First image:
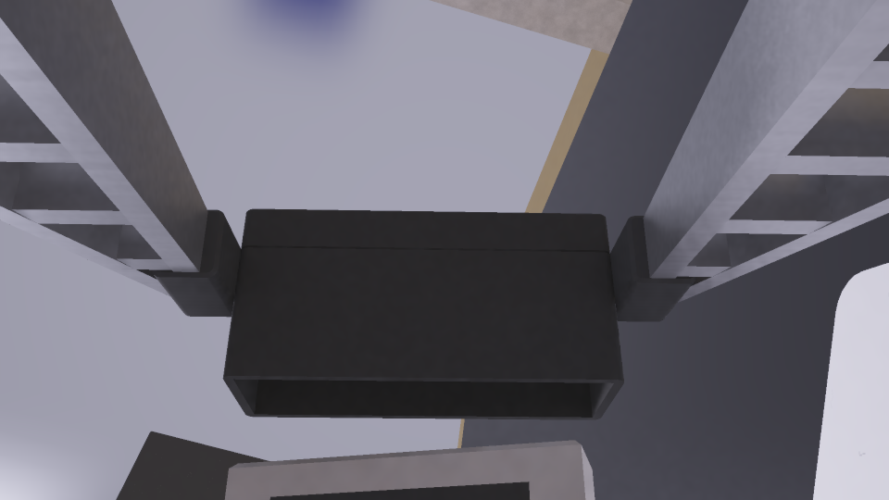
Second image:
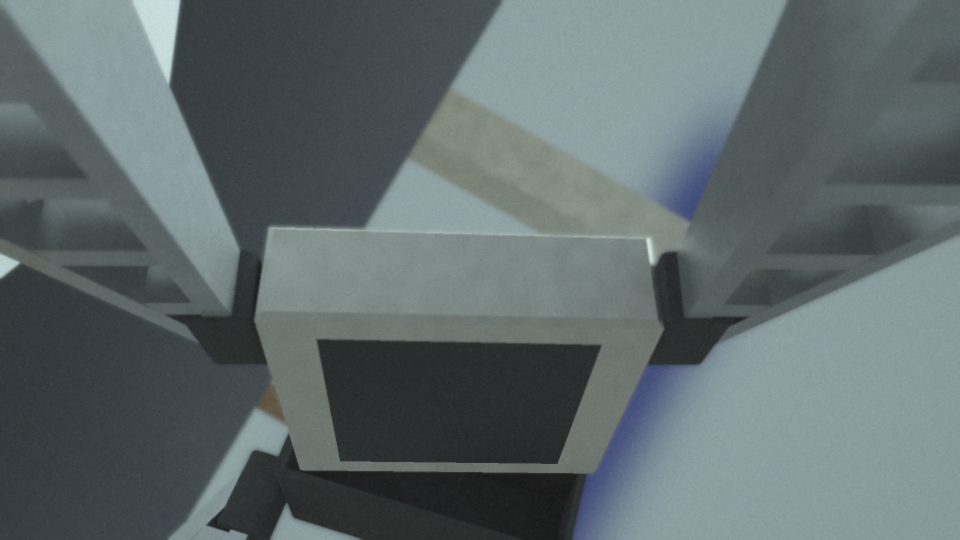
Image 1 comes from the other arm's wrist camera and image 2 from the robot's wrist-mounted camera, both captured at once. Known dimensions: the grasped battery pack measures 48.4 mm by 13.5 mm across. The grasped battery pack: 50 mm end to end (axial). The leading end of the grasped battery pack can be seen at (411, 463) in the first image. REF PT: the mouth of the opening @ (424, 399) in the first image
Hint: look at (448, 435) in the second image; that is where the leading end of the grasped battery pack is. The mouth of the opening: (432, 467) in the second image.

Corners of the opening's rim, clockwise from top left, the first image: (233, 379), (614, 383), (592, 417), (254, 414)
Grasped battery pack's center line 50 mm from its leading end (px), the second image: (462, 273)
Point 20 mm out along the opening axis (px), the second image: (434, 420)
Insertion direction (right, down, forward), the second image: [-0.06, 0.55, 0.83]
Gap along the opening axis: 8 mm
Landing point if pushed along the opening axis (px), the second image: (447, 453)
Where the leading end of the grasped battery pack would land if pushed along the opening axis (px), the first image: (412, 406)

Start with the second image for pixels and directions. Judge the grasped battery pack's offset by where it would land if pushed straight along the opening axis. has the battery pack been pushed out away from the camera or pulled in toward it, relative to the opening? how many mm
pushed out away from the camera, 3 mm

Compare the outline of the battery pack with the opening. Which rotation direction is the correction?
Clockwise

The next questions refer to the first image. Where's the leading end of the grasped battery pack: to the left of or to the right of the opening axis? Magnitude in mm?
Left, 2 mm
